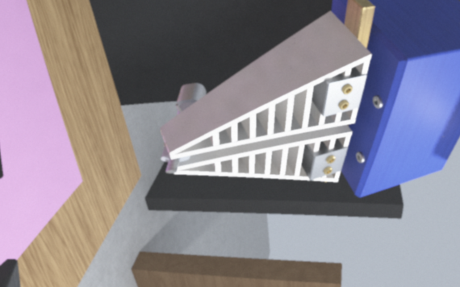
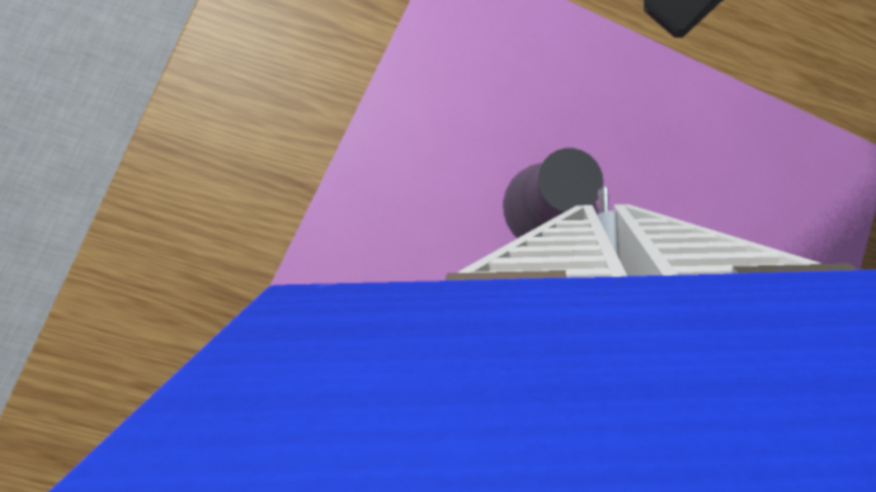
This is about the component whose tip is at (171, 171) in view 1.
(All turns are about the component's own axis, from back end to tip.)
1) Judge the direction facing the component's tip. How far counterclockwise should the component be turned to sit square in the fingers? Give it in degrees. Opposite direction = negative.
-15.3
